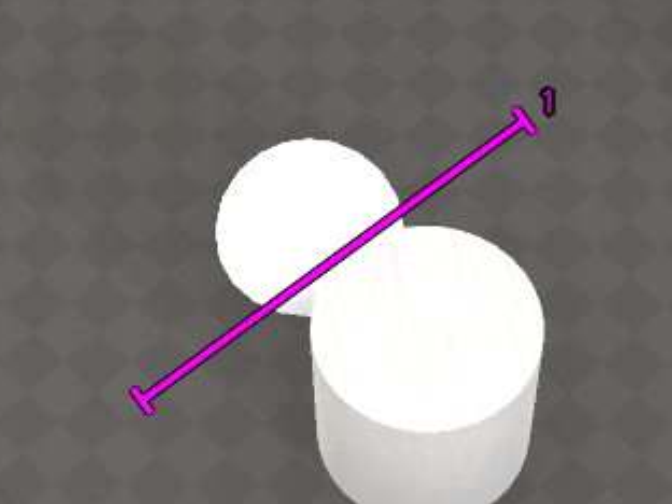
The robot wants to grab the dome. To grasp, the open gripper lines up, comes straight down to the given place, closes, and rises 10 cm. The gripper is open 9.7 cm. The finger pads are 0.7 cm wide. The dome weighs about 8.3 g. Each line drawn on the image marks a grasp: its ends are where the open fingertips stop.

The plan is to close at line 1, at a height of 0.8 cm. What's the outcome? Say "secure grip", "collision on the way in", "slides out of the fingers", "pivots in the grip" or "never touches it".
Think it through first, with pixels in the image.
Open fingertips: (142, 400) and (524, 120)
Way in: clear.
The fingers overlap it by 1.0 cm from their tips.
They meet a corner or a slope.
That's too steep for friction to hold.
Answer: slides out of the fingers
